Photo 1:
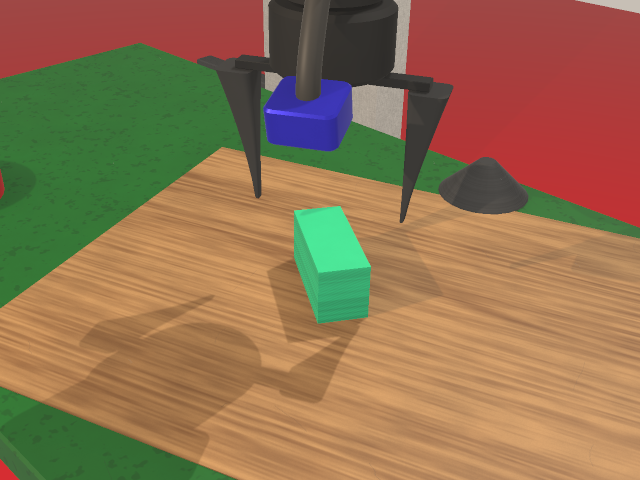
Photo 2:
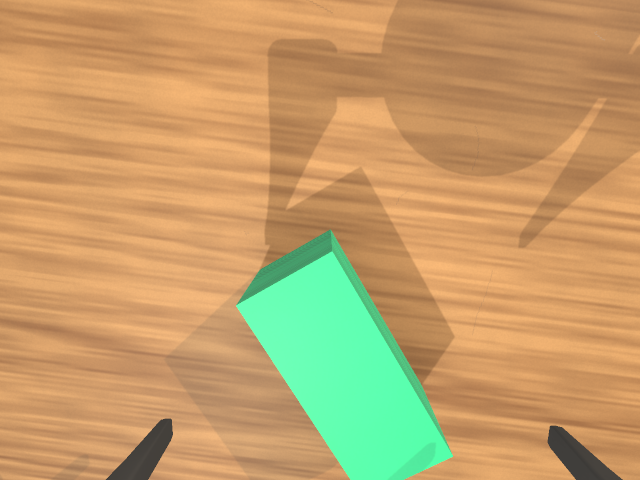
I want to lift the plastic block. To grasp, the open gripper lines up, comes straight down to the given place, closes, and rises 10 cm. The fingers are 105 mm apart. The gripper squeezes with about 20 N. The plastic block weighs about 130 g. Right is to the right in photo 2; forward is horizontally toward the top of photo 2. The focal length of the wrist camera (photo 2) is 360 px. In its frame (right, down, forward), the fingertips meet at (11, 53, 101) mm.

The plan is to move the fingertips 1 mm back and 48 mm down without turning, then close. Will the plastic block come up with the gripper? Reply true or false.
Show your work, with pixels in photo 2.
Open fingertips: (221, 347) and (477, 351)
Their height above the table: 20 mm
Way in: clear.
The fingers overlap it by 24 mm from their tips.
Width at the pads: 45 mm
Once gripped, the pads press on it about 30° from head-on.
Weight: about 130 g
Center of mass: (345, 352), 1 mm horizontally from the middle of where it's gripped
The pads can hold that.
Answer: true

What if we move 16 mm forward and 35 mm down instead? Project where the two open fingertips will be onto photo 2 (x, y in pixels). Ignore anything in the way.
(208, 322) and (495, 326)

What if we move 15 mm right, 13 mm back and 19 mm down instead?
(242, 421) and (552, 427)

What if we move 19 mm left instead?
(104, 426) and (478, 433)

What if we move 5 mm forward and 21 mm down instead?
(197, 370) and (511, 375)
